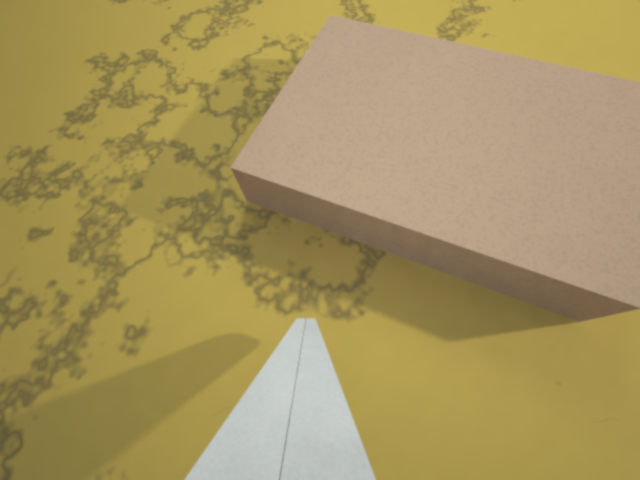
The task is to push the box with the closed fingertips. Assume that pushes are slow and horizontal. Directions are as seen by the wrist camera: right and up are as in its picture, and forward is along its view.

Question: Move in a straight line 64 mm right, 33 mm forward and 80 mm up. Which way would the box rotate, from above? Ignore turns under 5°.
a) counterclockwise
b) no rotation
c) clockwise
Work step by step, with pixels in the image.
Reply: The push goes from [306, 324] to [430, 155].
In the image, it goes mostly up.
The center of mass is at [435, 144].
The push's line passes through the center of mass.
Pushing up, through the center of mass, slides it with almost no turn.
Answer: b

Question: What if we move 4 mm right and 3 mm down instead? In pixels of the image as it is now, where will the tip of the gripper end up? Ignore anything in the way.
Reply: [315, 330]

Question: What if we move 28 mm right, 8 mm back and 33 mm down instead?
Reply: [378, 415]

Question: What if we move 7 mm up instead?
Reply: [306, 306]

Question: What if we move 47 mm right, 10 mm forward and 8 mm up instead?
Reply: [411, 300]

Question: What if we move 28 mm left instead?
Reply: [239, 324]

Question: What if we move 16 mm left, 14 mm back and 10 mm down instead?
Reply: [260, 360]
